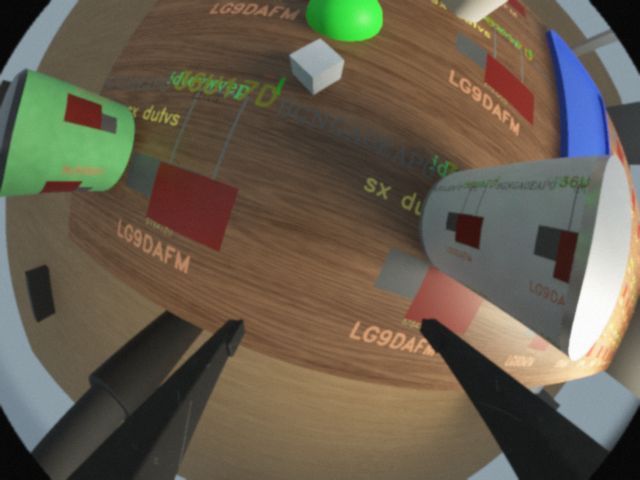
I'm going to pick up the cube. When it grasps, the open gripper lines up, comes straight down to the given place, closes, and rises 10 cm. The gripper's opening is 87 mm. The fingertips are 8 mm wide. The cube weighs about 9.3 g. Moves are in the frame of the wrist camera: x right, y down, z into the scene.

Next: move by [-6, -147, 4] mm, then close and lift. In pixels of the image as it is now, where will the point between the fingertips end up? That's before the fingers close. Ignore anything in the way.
[322, 62]

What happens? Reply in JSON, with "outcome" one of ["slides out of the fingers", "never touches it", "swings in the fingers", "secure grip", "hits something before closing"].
{"outcome": "secure grip"}

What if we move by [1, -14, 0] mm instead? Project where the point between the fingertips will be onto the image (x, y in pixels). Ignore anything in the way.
[338, 302]

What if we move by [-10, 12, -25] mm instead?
[312, 380]

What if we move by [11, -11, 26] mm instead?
[351, 293]
